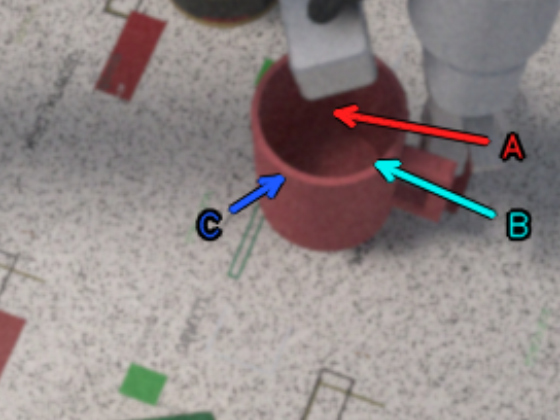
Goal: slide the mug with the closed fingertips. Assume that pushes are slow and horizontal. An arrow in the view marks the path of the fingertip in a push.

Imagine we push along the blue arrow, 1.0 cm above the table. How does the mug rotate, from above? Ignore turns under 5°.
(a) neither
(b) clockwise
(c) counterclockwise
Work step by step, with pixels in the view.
The push goes from [232, 209] to [280, 179].
In the view, it goes mostly right.
The center of mass is at [338, 163]. Projected to the push's height, it's at [336, 183].
The push's line passes above the center of mass.
Pushing right, above the center of mass, turns it clockwise.
Answer: b
